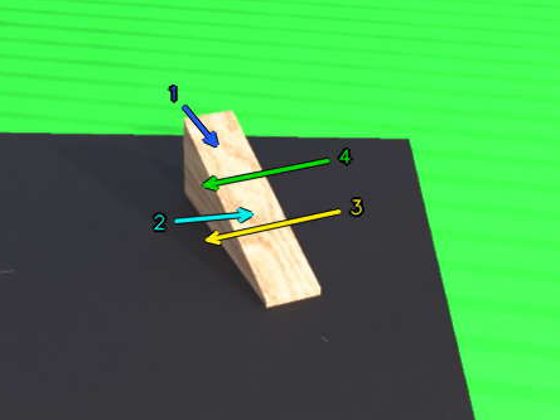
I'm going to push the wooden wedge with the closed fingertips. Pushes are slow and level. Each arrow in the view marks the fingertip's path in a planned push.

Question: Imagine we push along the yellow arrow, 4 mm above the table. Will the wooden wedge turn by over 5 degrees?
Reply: Yes.
